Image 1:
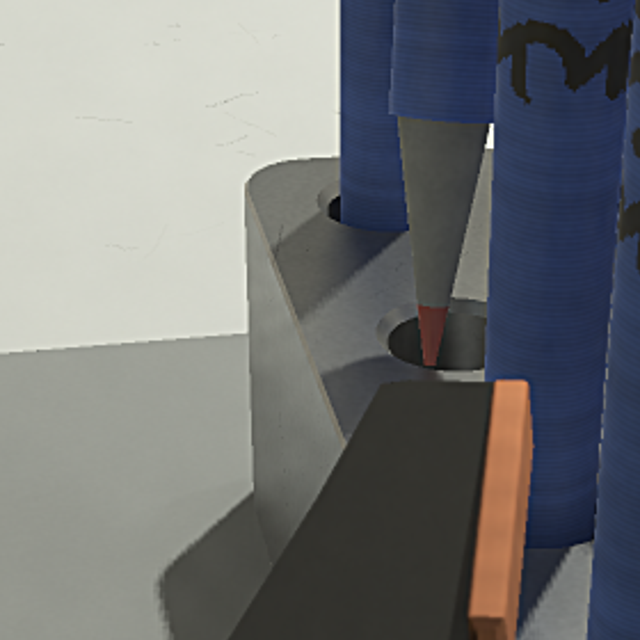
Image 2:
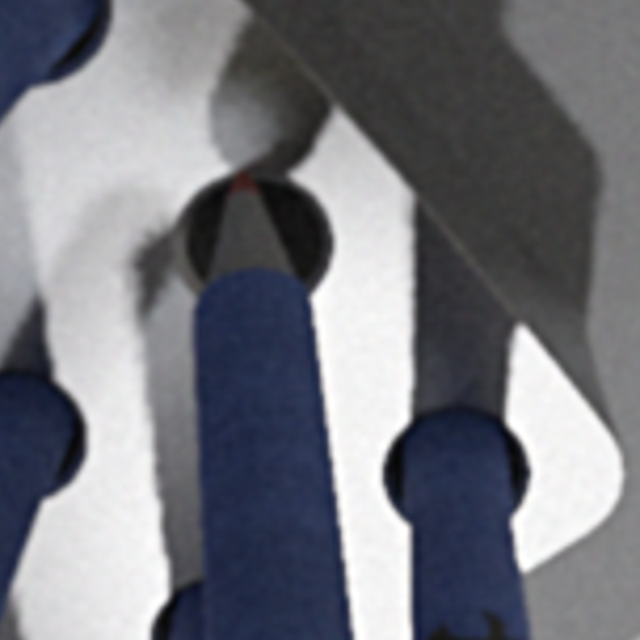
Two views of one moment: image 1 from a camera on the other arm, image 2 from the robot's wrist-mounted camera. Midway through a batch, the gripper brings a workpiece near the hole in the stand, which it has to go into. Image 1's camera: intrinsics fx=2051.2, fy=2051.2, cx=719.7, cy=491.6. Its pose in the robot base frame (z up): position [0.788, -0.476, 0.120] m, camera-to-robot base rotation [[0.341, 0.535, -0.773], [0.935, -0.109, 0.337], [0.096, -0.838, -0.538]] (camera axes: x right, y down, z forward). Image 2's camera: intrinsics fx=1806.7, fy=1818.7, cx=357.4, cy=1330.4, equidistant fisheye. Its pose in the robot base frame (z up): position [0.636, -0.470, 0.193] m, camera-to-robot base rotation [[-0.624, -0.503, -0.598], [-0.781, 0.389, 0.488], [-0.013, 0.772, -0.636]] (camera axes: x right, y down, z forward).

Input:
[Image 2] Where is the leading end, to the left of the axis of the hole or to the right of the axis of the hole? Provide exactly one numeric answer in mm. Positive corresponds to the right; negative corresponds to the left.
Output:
-2.9
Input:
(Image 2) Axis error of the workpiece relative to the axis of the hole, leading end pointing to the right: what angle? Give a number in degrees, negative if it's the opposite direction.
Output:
-10
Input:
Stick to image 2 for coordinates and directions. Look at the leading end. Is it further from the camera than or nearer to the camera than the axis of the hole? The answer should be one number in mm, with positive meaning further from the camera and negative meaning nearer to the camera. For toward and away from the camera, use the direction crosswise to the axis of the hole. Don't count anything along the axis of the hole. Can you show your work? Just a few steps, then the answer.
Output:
Image 2: leading end at [241, 172], hole at [253, 245]
Image 1: leading end at [429, 365], hole at [453, 333]
Let g be the gap along the axis, d the offset away from image 2's camera, and s the offset to the right in image 2
s ≈ -2.9 mm
In image 2 it looks -7.0 mm out along the axis: 0.29 g + 0.96 d + 0.03 s = -7.0
In image 1 it looks -3.3 mm out along the axis: 0.88 g + 0.37 d + 0.3 s = -3.3
Solving: g = 0.3 mm, d = -7.3 mm
Answer: -7.3
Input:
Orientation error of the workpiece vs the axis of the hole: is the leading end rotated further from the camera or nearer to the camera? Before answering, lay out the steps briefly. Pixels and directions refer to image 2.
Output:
If it were straight, the workpiece would be seen about 15° from end-on
It's seen about 31° from end-on
Its tail end leans 31 - 15 = 16° further from the camera, so its leading end points nearer to the camera
Answer: Nearer
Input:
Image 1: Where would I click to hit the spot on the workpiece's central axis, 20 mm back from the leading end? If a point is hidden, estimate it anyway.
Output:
[441, 168]
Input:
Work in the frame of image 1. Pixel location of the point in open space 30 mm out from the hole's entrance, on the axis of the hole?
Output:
[461, 62]
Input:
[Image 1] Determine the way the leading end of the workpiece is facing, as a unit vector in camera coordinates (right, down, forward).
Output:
[-0.09, 0.97, 0.24]
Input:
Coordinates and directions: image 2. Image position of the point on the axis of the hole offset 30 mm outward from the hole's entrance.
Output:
[231, 343]
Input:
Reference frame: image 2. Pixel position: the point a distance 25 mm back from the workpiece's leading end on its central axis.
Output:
[254, 317]
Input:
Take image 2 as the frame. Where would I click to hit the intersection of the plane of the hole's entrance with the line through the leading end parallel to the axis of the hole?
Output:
[241, 171]
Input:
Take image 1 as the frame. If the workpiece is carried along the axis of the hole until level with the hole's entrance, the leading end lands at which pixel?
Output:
[429, 367]
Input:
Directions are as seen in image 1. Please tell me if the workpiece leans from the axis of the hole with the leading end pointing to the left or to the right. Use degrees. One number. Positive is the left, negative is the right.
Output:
+2
